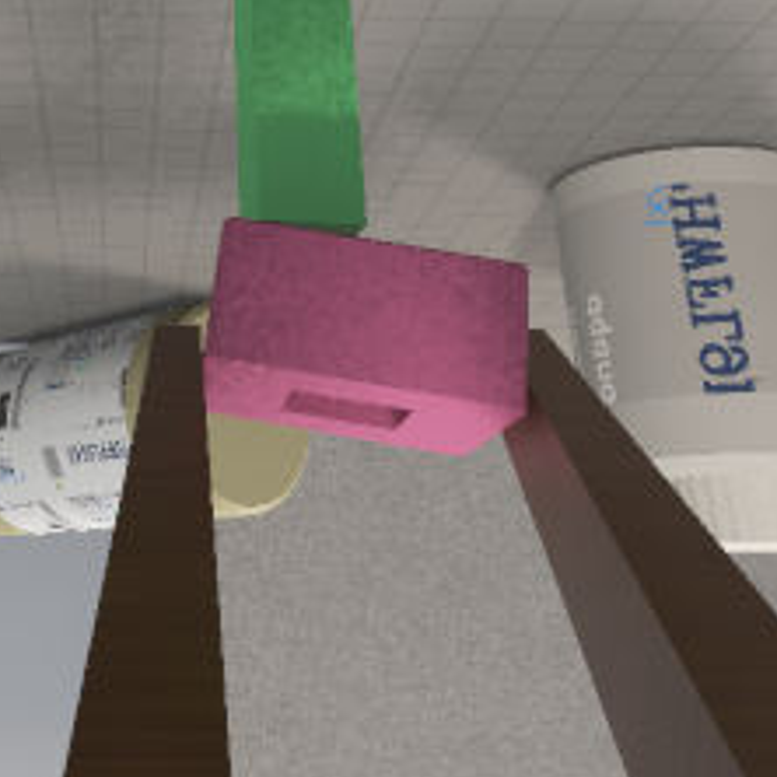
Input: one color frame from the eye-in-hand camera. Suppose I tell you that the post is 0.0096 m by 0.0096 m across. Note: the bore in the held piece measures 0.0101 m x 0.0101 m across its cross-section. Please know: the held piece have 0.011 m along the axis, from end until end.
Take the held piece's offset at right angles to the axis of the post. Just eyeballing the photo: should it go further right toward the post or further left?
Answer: It should go further left.
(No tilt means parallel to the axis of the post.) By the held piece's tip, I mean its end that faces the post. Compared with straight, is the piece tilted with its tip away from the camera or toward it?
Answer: It's tilted with its tip away from the camera.
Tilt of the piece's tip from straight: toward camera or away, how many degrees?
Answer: Away, 2°
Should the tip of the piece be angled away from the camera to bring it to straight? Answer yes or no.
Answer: no
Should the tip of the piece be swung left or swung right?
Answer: It should be swung left.
